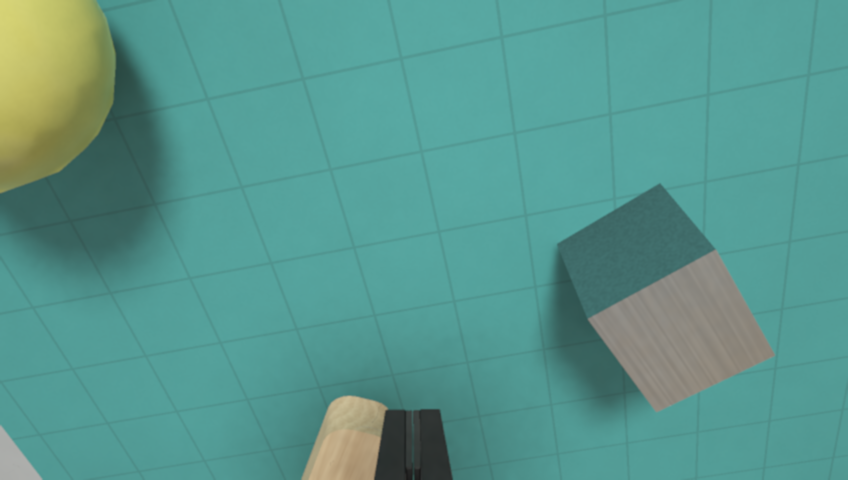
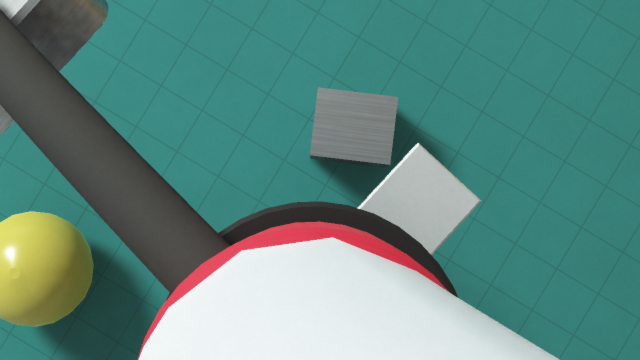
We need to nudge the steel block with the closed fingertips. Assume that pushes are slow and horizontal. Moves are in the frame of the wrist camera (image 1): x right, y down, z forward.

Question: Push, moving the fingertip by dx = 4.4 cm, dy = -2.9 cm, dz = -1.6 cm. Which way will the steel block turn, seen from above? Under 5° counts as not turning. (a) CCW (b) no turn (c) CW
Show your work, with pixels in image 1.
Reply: The push goes from (412, 425) to (622, 309).
In image 1, it goes mostly right.
The center of mass is at (658, 295). Projected to the push's height, it's at (672, 318).
The push's line passes above the center of mass.
Pushing right, above the center of mass, turns it clockwise.
Answer: c

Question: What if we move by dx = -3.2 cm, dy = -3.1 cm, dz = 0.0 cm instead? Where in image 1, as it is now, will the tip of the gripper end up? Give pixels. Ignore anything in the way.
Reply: (275, 293)
